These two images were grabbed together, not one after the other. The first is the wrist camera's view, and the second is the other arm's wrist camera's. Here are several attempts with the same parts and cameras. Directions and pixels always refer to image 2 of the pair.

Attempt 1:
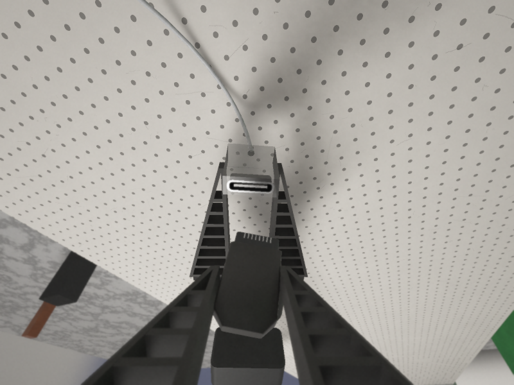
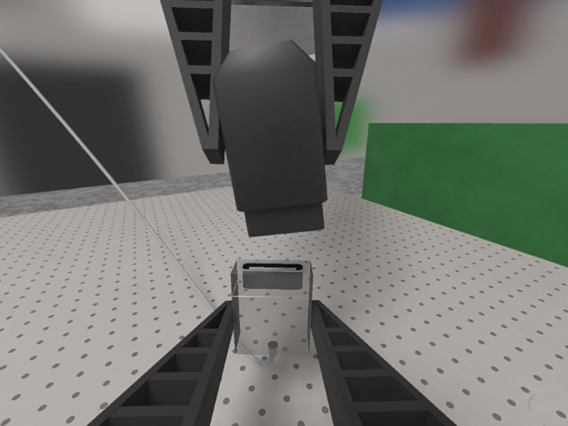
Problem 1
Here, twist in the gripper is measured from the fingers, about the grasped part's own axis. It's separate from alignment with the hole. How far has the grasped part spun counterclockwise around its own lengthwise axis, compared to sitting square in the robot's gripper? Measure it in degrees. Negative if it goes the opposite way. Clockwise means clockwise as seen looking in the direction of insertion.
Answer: -6

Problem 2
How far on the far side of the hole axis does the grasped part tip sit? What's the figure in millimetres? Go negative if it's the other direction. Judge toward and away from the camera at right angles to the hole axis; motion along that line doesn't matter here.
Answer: -18.7

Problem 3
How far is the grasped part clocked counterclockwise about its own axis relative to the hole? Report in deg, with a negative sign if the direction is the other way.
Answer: -3
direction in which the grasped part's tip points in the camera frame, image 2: [0.13, 0.95, 0.30]

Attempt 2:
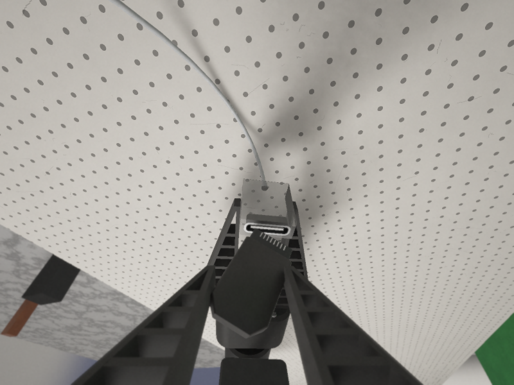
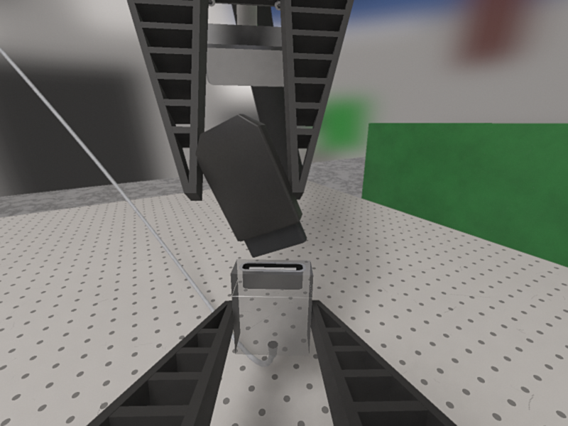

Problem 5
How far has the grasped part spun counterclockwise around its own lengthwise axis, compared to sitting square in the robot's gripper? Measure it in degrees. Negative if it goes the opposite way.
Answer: -19

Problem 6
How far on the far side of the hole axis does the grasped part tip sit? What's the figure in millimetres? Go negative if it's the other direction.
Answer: -0.2

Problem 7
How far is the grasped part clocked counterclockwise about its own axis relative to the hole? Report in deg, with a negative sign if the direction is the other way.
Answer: -12
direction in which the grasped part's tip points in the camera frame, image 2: [0.39, 0.88, 0.27]
